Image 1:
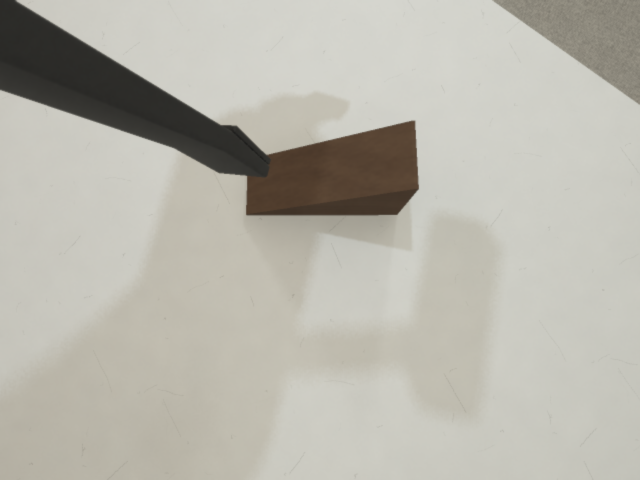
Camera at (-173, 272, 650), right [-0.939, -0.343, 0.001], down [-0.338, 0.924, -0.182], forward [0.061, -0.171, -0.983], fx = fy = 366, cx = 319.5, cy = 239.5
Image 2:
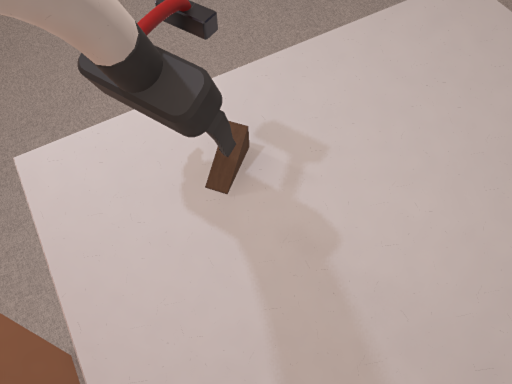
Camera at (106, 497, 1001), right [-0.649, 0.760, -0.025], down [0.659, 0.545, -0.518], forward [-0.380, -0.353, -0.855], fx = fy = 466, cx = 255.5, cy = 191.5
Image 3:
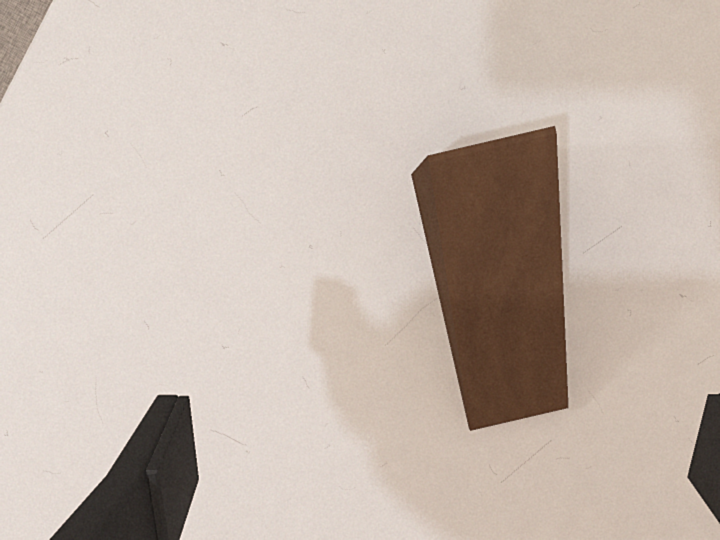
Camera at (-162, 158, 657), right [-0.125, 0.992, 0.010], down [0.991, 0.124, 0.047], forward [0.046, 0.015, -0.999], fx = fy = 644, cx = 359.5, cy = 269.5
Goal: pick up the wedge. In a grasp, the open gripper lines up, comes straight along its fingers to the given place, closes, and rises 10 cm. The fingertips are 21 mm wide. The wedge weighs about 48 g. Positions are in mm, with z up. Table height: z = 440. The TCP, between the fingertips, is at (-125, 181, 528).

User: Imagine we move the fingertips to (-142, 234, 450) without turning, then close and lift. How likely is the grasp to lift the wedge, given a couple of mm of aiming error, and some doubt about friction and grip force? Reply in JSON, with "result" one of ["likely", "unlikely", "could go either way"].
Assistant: {"result": "unlikely"}

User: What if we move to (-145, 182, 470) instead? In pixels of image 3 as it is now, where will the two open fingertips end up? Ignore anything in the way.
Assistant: (252, 308) and (601, 308)
